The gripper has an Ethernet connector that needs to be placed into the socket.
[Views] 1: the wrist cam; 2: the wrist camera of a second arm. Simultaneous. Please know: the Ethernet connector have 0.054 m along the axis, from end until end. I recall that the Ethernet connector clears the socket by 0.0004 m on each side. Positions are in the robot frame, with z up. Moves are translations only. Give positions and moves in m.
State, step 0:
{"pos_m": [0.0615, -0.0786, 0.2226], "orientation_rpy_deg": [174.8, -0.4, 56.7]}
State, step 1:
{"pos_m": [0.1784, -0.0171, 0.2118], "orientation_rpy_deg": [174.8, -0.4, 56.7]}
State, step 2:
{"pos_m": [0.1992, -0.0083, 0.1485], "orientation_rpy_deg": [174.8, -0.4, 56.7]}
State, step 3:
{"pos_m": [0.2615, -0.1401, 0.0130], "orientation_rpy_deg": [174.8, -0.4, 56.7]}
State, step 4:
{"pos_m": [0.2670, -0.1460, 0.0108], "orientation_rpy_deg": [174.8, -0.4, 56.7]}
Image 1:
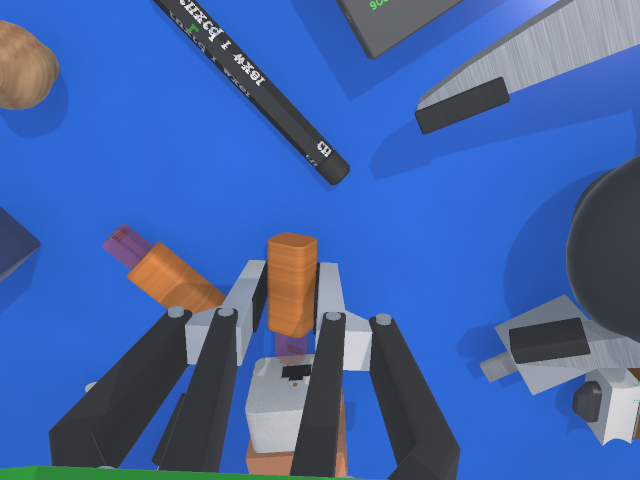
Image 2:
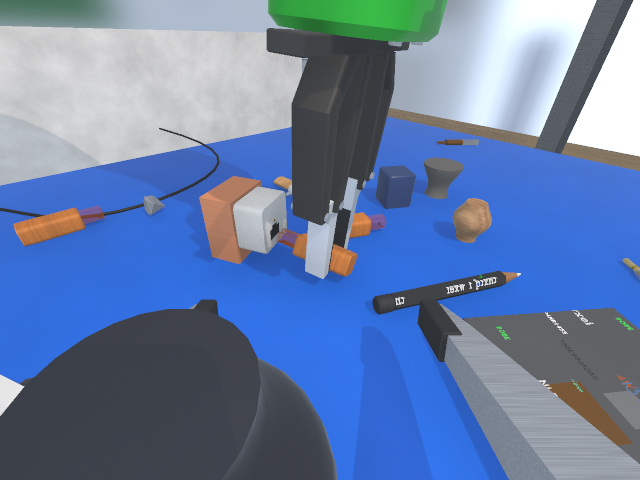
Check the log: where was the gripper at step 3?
[0.2615, -0.1401, 0.0130]
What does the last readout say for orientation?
[174.8, -0.4, 56.7]
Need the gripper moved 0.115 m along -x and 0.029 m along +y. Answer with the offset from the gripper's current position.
[-0.1150, 0.0290, 0.0000]
